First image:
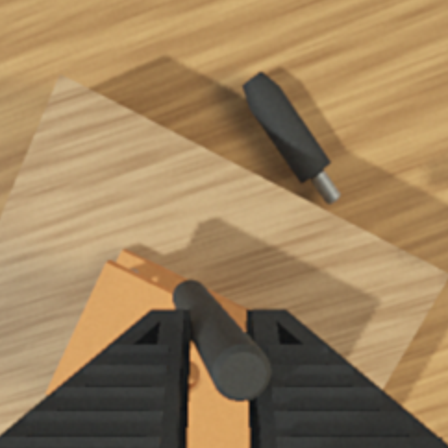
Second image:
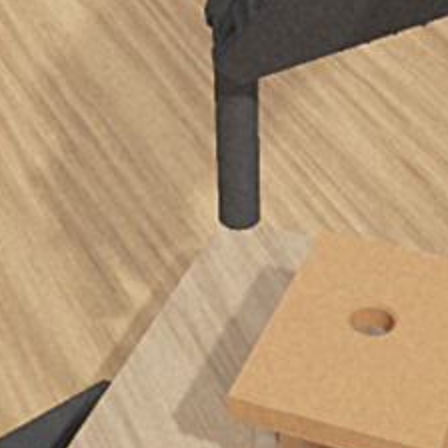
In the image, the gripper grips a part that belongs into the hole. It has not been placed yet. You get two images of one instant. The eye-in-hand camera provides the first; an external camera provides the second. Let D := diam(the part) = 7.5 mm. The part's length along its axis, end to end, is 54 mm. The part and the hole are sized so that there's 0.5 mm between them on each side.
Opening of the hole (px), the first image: (183, 375)
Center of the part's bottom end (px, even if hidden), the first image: (189, 296)
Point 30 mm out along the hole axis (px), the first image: (175, 422)
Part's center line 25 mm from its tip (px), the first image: (207, 323)
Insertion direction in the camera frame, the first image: [0.00, -0.23, 0.97]
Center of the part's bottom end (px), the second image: (239, 223)
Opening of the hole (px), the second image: (372, 318)
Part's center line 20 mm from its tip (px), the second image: (237, 118)
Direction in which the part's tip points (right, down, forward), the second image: [0.03, 0.89, 0.46]
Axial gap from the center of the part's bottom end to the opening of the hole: 22 mm
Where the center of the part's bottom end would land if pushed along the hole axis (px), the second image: (239, 316)
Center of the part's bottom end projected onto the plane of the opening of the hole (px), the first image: (193, 279)
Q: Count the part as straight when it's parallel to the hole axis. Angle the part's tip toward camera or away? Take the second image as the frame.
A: away
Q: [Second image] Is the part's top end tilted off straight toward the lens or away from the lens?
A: Away from the lens, 9.3 degrees.
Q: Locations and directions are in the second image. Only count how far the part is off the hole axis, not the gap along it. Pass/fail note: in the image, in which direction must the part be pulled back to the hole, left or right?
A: Right
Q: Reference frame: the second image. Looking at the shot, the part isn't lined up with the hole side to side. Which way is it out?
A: Left
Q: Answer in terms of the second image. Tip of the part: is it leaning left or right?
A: Right.
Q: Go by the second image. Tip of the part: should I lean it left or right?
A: Left.
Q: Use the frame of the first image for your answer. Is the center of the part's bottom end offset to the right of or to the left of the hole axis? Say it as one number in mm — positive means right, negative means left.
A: 3
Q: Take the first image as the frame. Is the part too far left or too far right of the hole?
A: right
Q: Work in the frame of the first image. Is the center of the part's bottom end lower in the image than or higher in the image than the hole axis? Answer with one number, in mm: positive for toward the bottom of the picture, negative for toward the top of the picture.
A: -25
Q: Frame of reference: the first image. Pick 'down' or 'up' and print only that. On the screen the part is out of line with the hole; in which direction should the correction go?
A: down
